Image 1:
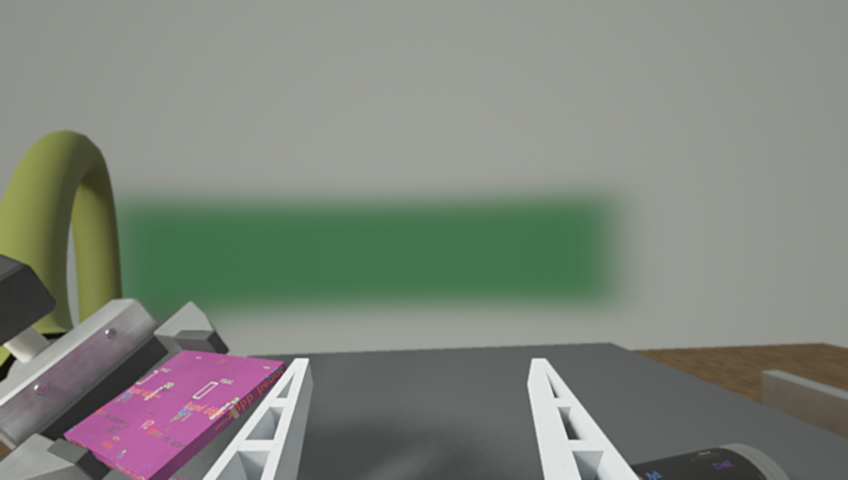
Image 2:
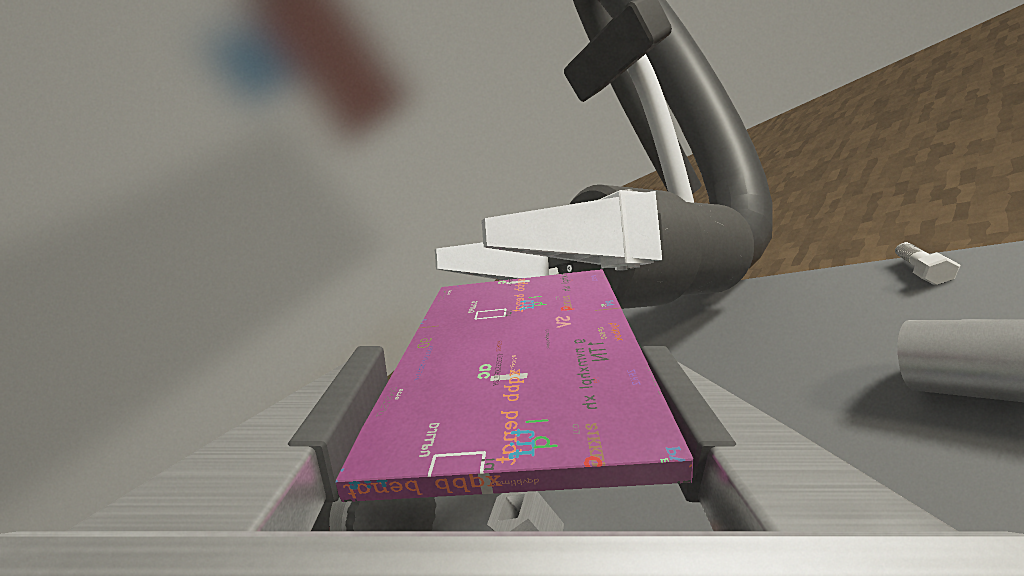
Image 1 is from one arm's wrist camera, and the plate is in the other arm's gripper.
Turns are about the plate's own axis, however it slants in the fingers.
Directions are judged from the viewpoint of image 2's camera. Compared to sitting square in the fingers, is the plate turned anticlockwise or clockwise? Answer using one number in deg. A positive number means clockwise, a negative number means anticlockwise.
-8
